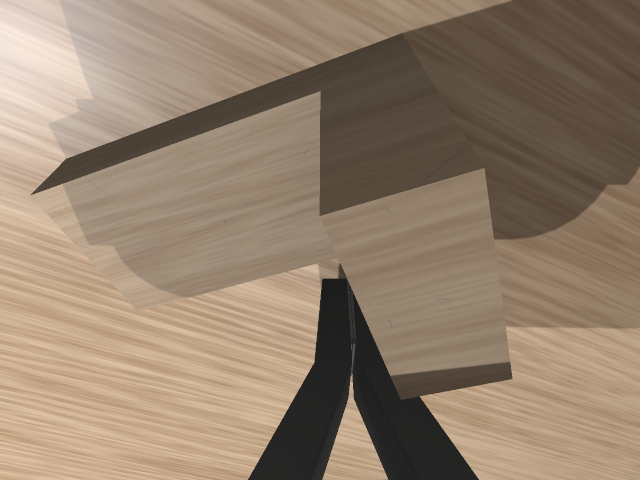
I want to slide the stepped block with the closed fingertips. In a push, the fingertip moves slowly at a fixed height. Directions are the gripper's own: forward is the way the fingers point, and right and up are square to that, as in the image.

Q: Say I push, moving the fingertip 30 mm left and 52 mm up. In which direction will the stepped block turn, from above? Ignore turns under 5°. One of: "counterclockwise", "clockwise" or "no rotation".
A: clockwise

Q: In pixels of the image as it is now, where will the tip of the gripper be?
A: [235, 146]

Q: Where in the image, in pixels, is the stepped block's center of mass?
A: [292, 200]

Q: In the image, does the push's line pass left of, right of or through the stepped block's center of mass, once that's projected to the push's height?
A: Left of it
